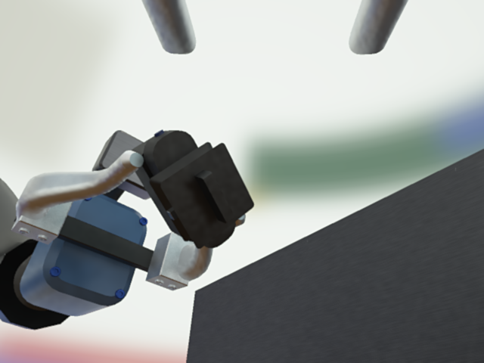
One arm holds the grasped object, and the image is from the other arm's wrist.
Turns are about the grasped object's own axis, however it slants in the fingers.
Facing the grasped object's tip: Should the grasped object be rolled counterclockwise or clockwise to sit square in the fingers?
counterclockwise

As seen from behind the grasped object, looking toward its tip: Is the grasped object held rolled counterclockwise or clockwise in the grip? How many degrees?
counterclockwise, 31 deg

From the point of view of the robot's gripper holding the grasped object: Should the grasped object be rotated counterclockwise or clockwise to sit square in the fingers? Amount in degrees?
clockwise, 31 deg
